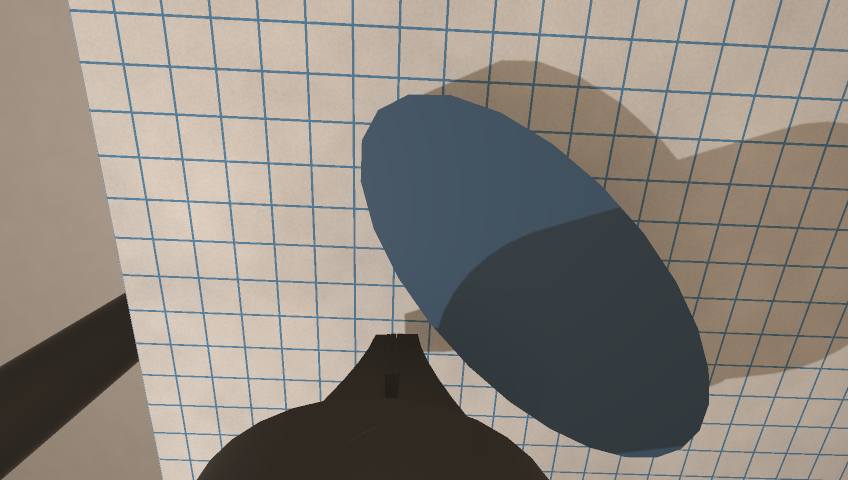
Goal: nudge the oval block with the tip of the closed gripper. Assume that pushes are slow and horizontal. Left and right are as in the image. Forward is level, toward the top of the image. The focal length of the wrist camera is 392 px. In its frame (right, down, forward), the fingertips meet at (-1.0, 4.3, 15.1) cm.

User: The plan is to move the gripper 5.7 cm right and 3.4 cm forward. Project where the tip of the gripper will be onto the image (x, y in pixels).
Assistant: (552, 271)

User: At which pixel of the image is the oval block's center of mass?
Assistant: (537, 283)

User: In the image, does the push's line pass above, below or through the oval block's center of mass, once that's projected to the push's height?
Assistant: Through it

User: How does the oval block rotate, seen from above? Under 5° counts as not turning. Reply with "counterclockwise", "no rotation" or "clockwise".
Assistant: no rotation

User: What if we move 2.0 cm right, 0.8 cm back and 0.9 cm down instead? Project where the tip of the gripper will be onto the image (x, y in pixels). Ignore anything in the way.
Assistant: (447, 356)

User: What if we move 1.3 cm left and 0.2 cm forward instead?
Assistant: (364, 349)

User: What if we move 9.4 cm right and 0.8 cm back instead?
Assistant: (637, 370)
